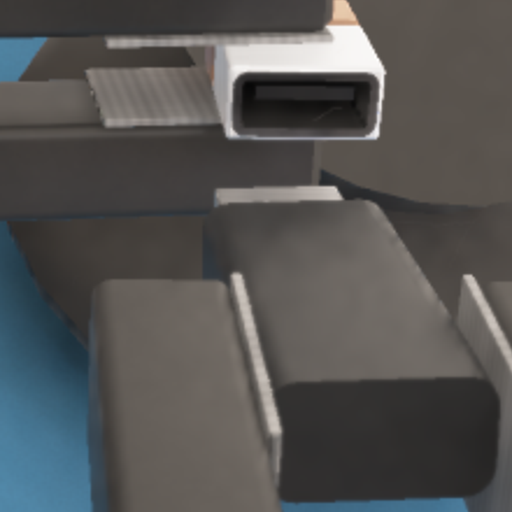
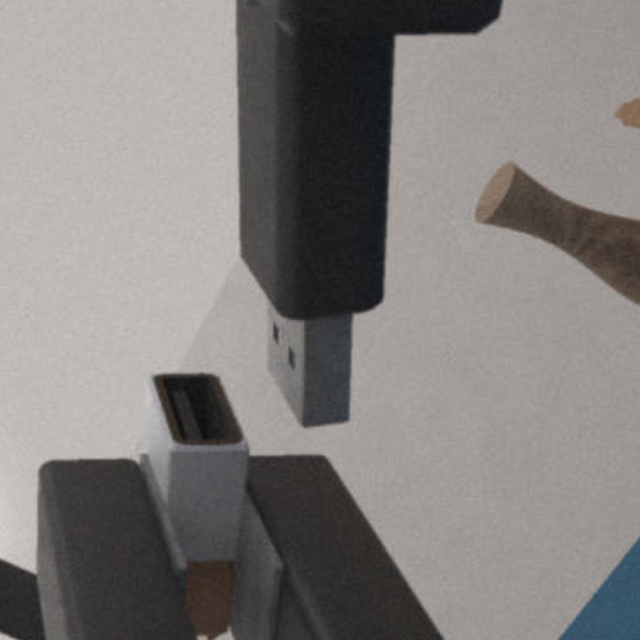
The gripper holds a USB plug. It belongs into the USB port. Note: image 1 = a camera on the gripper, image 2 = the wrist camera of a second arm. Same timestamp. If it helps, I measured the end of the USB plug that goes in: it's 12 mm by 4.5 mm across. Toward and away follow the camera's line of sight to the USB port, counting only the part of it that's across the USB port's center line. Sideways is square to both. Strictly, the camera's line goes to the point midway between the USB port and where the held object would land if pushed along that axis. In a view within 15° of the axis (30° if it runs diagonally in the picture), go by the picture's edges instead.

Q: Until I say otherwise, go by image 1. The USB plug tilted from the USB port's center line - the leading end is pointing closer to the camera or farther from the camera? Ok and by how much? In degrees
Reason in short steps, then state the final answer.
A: Leading end at (274, 208)
50 mm back along its center line: (372, 421)
If it were straight, that would be at (363, 491)
The difference has a component of 61.4 px closer to the camera
At about 11.78 px/mm, that's 61.4 / 11.78 = 5.2 mm
Its back end leans asin(5.2 / 50) = 6° that way, so its leading end points farther from the camera
So: 6° farther
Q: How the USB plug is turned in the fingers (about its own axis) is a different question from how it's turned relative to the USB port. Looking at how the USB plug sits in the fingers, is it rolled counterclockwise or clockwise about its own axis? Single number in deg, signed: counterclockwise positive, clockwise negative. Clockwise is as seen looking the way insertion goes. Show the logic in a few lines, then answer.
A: Across its leading end, its midline runs from (213, 210) to (335, 206)
Square in the fingers, that would run from (213, 208) to (335, 208)
So it's rolled about 2° counterclockwise
So: +2
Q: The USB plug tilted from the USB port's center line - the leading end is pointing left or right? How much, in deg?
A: 3° left
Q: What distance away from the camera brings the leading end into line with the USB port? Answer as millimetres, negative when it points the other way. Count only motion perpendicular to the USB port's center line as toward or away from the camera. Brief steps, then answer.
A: Image 1: leading end at (274, 208), USB port at (305, 104)
Image 2: leading end at (306, 395), USB port at (196, 407)
Let g be the gap along the axis, d the offset away from image 1's camera, and s the offset to the right in image 1
s ≈ -6.2 mm
In image 1 it looks 8.2 mm out along the axis: 0.38 g + 0.92 d + 0.04 s = 8.2
In image 2 it looks 2.1 mm out along the axis: 0.87 g + 0.28 d + 0.4 s = 2.1
Solving: g = 2.7 mm, d = 8.1 mm
So: -8.1
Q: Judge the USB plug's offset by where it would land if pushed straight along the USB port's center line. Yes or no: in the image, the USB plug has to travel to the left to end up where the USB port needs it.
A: No
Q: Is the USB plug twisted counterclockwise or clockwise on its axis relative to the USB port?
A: counterclockwise
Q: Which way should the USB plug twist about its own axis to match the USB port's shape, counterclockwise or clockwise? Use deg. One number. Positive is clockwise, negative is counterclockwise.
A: +2
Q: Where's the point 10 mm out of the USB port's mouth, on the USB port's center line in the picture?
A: (321, 143)
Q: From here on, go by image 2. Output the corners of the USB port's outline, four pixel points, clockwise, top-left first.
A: (160, 378), (209, 377), (234, 439), (182, 440)
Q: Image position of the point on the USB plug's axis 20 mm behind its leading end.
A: (309, 197)
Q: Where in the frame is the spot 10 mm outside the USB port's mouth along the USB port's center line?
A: (205, 315)
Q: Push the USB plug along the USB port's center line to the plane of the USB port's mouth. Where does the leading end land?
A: (303, 419)
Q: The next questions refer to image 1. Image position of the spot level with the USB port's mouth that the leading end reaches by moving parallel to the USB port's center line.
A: (270, 197)
